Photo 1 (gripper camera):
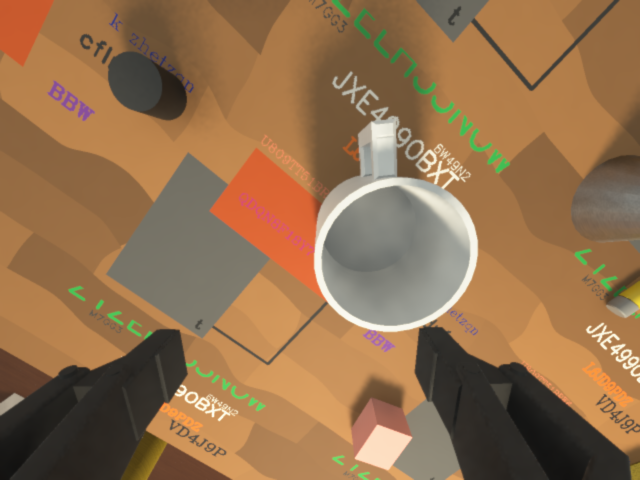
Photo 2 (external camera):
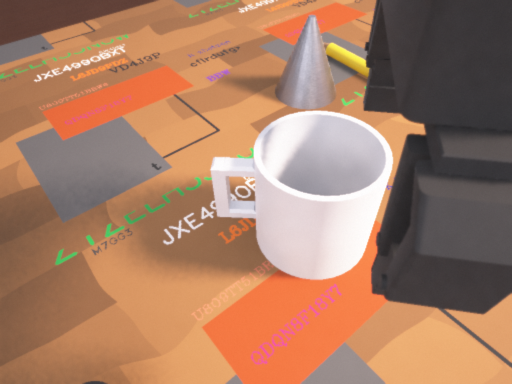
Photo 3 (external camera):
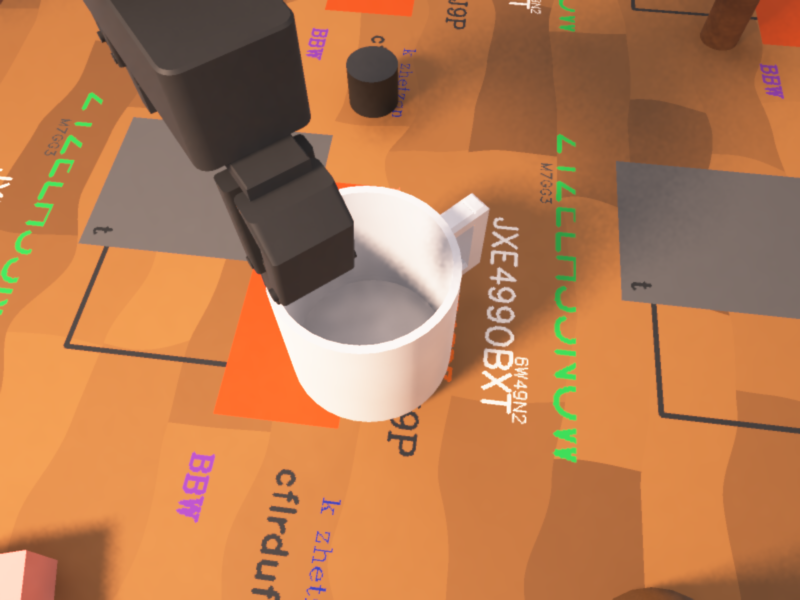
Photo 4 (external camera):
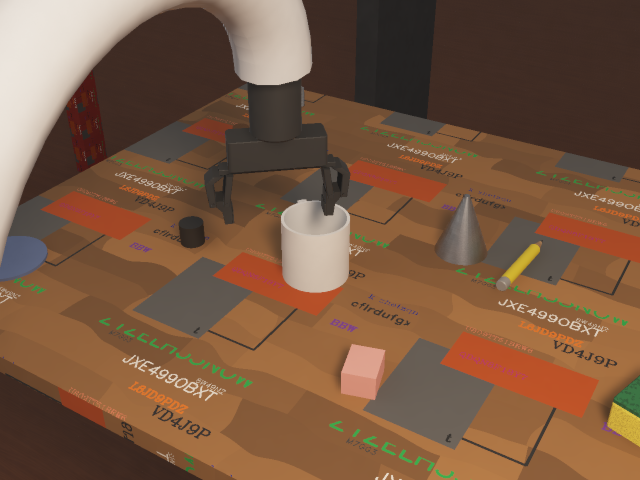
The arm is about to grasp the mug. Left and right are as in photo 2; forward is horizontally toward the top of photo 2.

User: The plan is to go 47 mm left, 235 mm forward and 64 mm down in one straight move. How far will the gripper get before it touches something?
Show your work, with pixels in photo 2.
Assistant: Path of the gripper's tip: [392, 177] to [272, 60]
Height above the table: 108 mm to 44 mm
After 138 mm, a finger hits the mug at [281, 121].
Answer: About 138 mm
